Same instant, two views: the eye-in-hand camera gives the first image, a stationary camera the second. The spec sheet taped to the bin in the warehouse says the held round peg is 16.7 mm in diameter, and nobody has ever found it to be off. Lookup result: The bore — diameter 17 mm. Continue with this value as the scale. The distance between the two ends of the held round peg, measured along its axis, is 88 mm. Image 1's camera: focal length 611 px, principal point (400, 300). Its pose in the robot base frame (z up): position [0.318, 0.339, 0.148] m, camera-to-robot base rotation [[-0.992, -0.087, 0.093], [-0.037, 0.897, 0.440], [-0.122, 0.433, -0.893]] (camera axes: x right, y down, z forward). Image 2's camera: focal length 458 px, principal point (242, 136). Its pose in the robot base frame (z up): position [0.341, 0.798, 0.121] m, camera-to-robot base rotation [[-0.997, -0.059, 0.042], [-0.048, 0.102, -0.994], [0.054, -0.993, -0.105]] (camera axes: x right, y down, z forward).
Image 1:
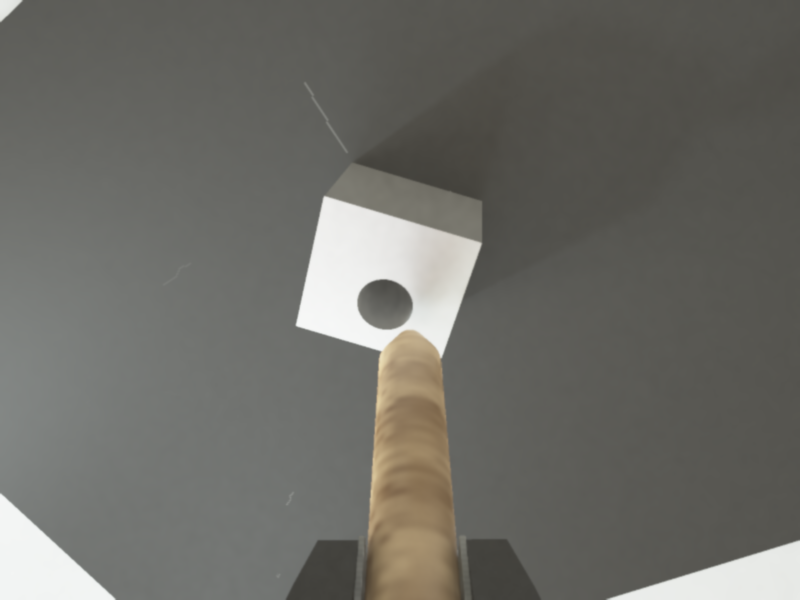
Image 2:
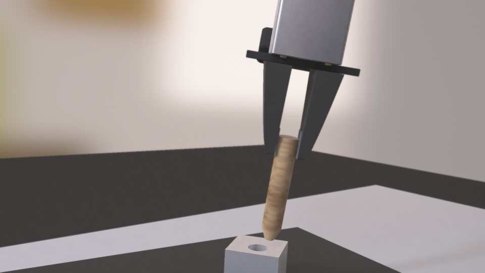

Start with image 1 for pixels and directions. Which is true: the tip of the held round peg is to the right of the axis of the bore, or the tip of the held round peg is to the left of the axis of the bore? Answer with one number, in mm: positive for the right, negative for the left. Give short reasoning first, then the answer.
Tip at (410, 341), bore at (384, 305)
Gap along the axis ≈ 10.3 mm
Pushed straight in, it lands at (413, 324)
Its miss has a component of 32.8 px to the right
Scale that way ≈ 3.35 px/mm
Offset = 32.8 / 3.35 = 9.8 mm
=> 9.8

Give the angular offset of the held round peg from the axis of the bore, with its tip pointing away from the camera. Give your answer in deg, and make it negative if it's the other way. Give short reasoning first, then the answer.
Tip at (410, 341)
50 mm back along its center line: (411, 471)
If it were straight, that would be at (384, 457)
The difference has a component of 8.5 px further from the camera
At about 3.65 px/mm, that's 8.5 / 3.65 = 2.3 mm
Its rear end leans asin(2.3 / 50) = 3° that way, so its tip points nearer to the camera
=> -3

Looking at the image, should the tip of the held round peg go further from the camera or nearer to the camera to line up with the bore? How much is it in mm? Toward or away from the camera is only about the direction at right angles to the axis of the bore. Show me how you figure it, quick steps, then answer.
Image 1: tip at (410, 341), bore at (384, 305)
Image 2: tip at (269, 238), bore at (258, 247)
Let g be the gap along the axis, d the offset away from image 1's camera, and s the offset to the right in image 1
s ≈ 9.8 mm
In image 1 it looks 7.5 mm out along the axis: 0.46 g + 0.88 d - 0.05 s = 7.5
In image 2 it looks 7.9 mm out along the axis: 0.94 g - 0.33 d - 0.06 s = 7.9
Solving: g = 10.3 mm, d = 3.7 mm
=> 3.7 mm nearer
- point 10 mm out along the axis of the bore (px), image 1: (379, 320)
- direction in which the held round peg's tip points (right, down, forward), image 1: [0.01, -0.50, 0.86]
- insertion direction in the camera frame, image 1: [0.12, -0.43, 0.89]
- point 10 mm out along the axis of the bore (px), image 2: (258, 236)
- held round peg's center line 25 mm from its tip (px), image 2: (274, 210)
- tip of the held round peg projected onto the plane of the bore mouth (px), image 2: (268, 250)

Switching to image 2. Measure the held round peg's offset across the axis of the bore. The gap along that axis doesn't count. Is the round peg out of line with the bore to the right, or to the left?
right
